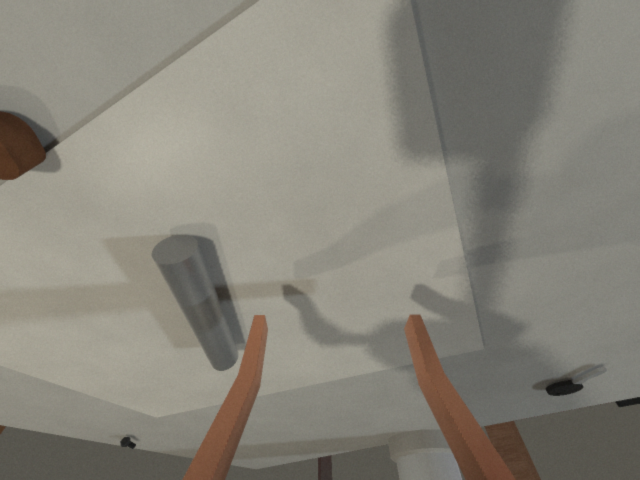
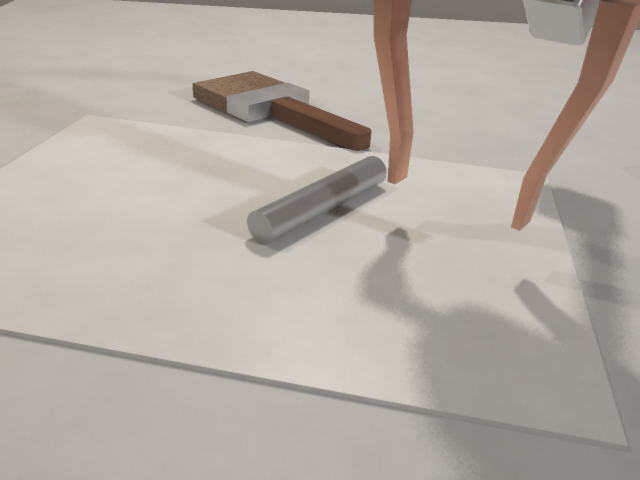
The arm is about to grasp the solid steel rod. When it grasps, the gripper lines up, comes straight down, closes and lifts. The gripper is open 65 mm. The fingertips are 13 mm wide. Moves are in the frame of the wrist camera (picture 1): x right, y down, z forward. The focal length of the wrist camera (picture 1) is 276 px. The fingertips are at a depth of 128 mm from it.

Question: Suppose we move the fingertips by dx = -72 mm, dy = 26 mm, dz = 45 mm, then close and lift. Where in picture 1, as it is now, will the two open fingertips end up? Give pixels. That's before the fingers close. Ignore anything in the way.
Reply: (165, 342) and (270, 341)

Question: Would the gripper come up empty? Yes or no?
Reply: No

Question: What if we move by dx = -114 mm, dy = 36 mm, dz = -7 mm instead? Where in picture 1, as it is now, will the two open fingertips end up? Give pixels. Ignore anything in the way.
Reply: (1, 409) and (151, 408)

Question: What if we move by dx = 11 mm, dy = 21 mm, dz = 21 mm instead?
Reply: (294, 350) and (415, 349)

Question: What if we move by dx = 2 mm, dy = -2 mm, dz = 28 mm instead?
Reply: (279, 304) and (394, 303)

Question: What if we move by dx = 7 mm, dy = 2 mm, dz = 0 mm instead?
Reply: (282, 326) and (422, 325)

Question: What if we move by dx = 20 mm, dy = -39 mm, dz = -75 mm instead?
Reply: (293, 233) and (627, 233)

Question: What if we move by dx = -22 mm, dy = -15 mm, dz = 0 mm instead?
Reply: (218, 289) and (359, 288)

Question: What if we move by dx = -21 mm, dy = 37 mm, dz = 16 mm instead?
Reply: (232, 385) and (357, 384)
